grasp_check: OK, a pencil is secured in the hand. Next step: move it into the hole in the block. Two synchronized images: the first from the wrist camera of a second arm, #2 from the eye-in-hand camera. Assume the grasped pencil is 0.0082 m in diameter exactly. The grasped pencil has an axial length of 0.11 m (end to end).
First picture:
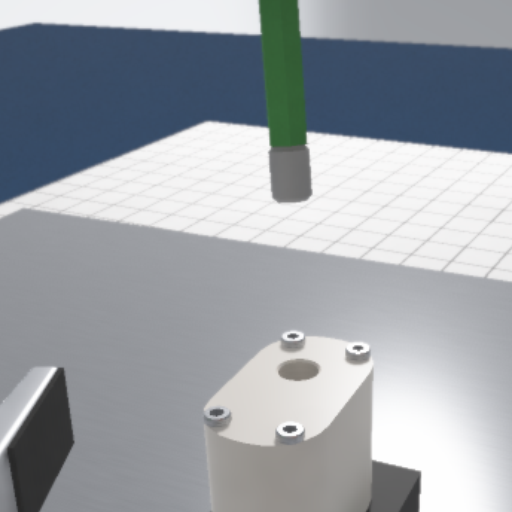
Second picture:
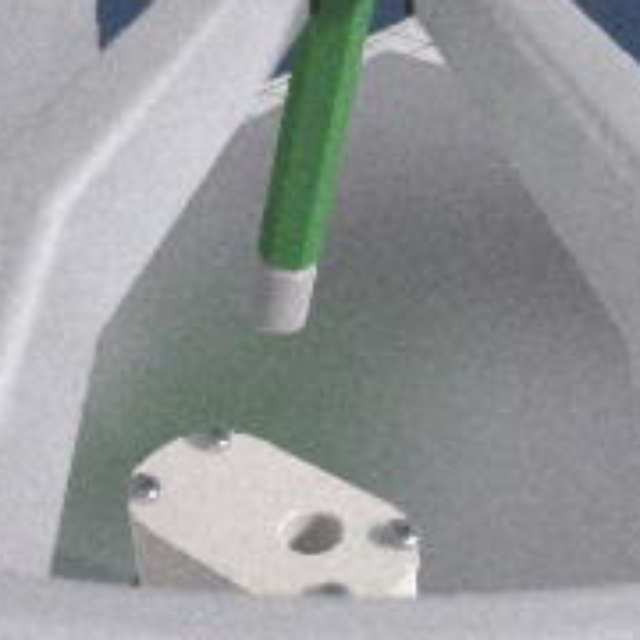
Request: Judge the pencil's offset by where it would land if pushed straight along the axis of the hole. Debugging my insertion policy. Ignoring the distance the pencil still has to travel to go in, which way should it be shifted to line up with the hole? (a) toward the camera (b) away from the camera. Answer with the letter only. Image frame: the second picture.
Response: a

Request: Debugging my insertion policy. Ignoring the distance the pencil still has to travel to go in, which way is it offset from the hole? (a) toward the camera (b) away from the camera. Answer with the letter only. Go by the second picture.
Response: b

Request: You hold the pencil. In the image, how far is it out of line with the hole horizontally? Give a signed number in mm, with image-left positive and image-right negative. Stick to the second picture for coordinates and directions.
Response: +5 mm

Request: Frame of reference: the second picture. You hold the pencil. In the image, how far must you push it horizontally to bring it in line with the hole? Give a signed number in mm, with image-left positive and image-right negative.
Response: -5 mm

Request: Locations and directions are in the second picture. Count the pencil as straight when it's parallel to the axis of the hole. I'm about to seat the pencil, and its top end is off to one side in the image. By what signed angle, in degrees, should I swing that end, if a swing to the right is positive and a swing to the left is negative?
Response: -10°
